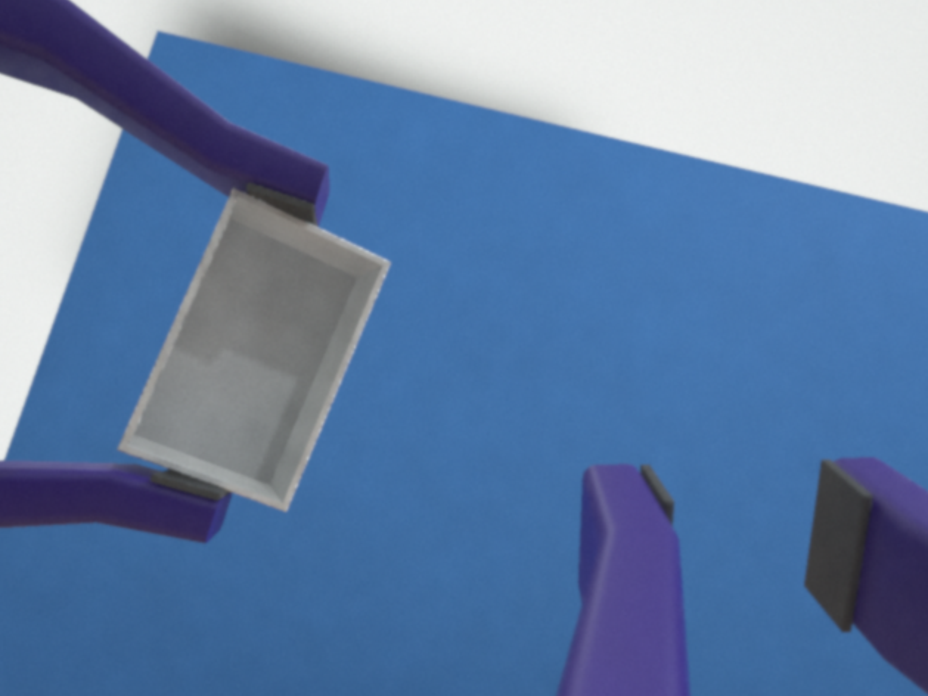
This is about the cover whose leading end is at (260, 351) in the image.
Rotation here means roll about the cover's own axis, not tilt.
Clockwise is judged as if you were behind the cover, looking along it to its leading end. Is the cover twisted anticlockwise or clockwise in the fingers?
anticlockwise
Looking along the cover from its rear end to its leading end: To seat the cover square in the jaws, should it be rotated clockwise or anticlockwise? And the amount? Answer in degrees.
clockwise, 5°
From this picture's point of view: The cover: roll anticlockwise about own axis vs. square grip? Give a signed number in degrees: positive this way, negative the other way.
-5
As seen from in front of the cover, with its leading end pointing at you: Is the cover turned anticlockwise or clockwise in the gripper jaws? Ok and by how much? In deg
clockwise, 5°
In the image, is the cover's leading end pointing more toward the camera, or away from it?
toward
